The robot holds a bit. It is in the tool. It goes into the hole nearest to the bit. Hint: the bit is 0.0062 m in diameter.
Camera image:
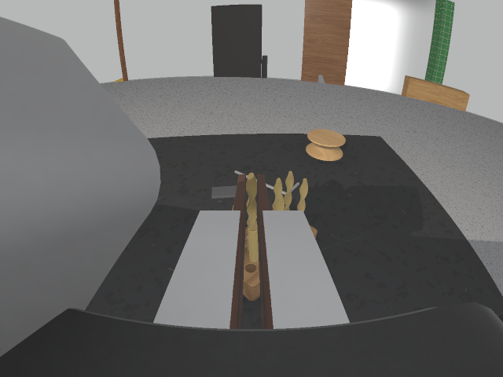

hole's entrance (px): [250, 267]
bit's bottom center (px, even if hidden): [254, 259]
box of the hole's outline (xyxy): [245, 263, 256, 272]
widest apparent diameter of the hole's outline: 11 px
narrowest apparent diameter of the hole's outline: 9 px
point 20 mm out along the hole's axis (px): [250, 249]
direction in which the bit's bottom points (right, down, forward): [0.03, 0.80, 0.60]
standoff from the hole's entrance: 13.3 mm
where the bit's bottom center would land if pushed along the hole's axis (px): [254, 270]
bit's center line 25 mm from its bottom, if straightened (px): [254, 232]
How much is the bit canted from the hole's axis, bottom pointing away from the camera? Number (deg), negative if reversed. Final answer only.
1
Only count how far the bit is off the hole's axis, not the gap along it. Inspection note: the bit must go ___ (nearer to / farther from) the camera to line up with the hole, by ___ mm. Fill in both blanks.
Farther from, 2.5 mm
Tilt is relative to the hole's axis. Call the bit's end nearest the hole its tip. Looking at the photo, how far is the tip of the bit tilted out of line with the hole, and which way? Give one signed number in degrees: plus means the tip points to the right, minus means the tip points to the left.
2°
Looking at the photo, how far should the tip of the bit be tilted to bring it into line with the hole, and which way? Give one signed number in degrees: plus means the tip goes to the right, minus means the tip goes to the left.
-2°
